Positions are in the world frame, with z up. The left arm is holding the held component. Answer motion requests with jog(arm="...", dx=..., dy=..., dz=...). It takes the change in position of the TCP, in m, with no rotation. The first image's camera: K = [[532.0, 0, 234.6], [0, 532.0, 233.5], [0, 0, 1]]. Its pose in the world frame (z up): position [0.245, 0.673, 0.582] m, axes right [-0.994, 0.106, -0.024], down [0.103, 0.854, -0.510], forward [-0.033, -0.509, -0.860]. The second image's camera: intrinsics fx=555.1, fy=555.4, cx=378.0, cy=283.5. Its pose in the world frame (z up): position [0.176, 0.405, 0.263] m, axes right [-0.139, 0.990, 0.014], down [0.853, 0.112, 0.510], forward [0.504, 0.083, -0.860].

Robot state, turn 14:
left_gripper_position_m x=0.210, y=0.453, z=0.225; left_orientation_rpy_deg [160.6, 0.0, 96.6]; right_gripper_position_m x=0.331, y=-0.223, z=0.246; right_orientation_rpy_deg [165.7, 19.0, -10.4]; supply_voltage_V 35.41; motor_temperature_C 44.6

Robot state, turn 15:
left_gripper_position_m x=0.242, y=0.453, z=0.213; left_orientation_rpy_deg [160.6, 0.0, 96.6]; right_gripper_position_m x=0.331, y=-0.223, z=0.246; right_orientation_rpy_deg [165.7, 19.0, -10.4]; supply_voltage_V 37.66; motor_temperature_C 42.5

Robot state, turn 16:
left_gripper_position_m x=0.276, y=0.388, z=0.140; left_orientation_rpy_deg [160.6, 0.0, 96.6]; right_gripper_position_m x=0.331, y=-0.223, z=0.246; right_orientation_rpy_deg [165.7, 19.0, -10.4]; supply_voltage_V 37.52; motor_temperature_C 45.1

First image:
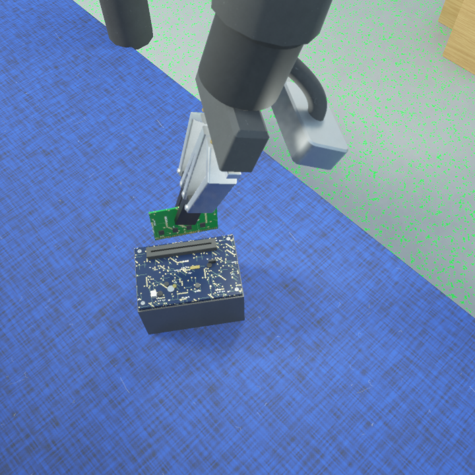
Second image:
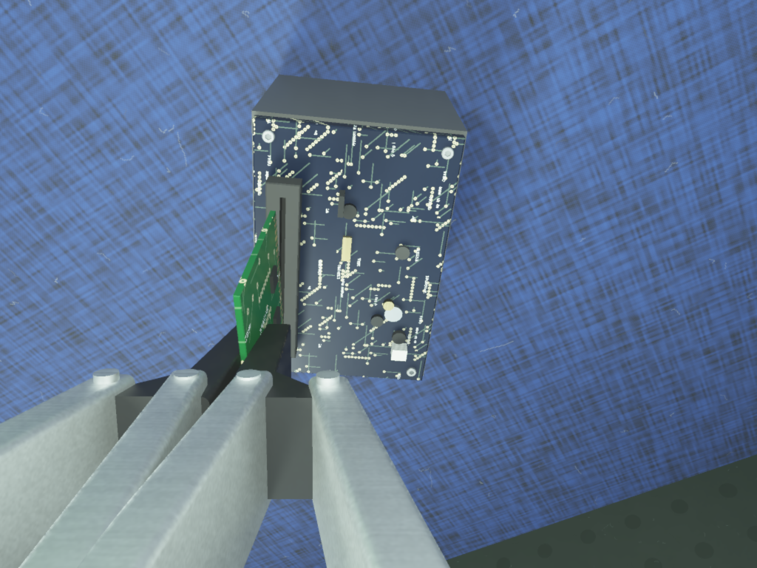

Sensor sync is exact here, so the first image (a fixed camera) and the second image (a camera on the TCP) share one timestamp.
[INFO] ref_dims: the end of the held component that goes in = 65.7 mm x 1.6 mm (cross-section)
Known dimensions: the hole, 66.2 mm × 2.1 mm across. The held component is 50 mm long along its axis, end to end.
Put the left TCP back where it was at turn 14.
jog(arm="left", dx=-0.066, dy=0.065, dz=0.085)
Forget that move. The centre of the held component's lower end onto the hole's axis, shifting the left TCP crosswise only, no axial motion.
jog(arm="left", dx=0.009, dy=-0.003, dz=0.000)
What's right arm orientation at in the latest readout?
[165.7, 19.0, -10.4]
